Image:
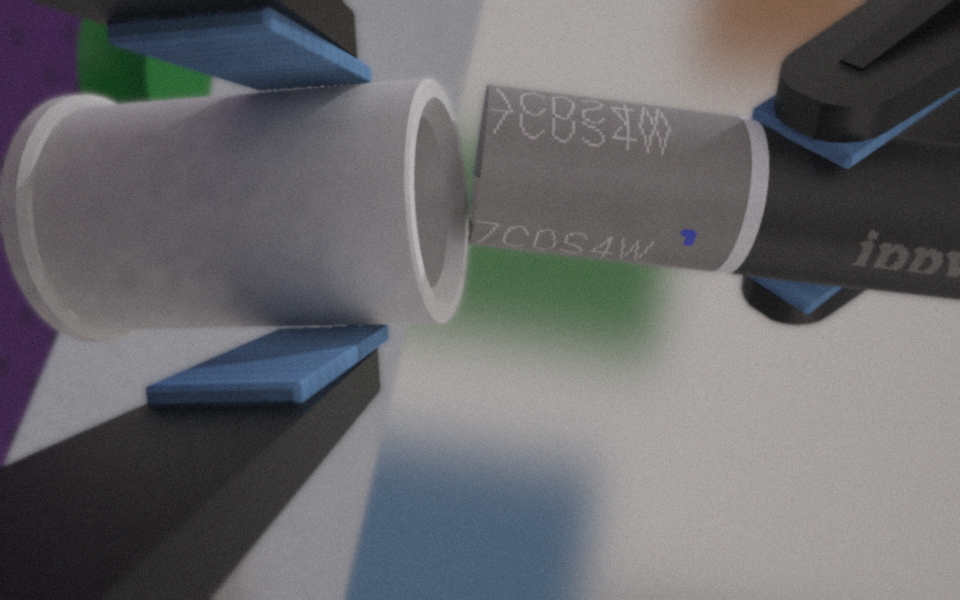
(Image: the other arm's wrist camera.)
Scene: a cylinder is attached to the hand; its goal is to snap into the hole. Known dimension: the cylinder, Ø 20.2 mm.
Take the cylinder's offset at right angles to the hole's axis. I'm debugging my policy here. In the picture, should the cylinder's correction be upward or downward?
Downward

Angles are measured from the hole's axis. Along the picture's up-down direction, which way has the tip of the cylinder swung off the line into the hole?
Upward

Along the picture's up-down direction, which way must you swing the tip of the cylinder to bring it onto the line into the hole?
Downward

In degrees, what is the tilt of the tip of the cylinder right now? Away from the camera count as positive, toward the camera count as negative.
-14°

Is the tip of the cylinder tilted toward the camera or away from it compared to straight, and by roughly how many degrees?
Toward the camera, 14°

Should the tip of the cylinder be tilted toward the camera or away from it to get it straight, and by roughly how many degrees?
Away from the camera, 14°

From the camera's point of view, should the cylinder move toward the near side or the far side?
Toward the near side.

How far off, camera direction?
6.6 mm too far from the camera.

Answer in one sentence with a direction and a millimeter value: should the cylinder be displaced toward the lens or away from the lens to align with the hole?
It should be displaced 6.6 mm toward the lens.
